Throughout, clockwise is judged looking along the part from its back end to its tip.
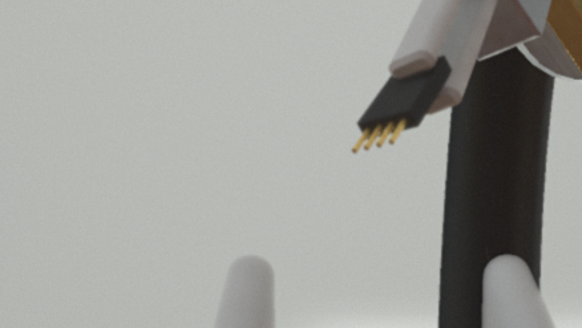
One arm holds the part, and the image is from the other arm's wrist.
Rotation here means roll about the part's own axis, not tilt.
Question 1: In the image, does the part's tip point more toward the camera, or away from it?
toward
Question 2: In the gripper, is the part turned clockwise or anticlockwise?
anticlockwise
